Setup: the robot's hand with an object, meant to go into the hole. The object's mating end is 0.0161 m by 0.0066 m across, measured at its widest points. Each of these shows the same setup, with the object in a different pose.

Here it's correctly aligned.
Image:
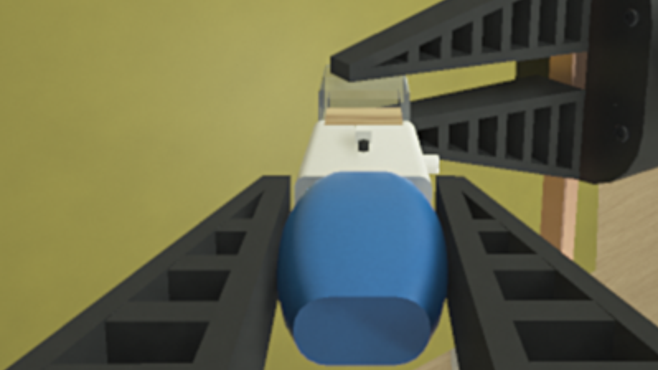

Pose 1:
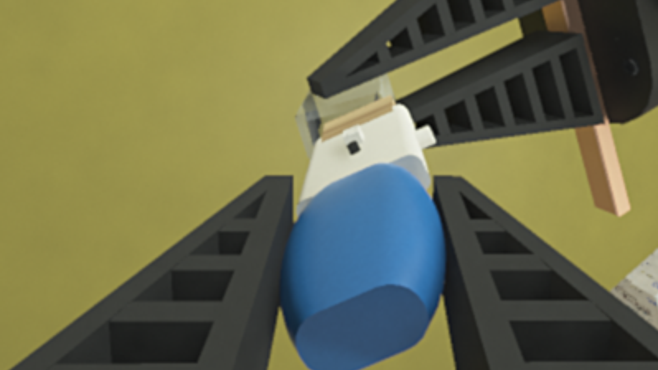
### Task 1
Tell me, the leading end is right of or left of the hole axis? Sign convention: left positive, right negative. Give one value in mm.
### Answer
-4.0

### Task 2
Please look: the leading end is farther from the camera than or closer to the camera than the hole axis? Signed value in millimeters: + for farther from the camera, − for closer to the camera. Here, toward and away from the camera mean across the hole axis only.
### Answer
-4.4

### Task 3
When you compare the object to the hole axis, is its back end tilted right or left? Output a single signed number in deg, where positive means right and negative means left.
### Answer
3

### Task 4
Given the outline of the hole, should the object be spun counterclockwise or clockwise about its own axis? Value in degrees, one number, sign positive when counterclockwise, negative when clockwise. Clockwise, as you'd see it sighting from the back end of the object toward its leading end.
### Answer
-7
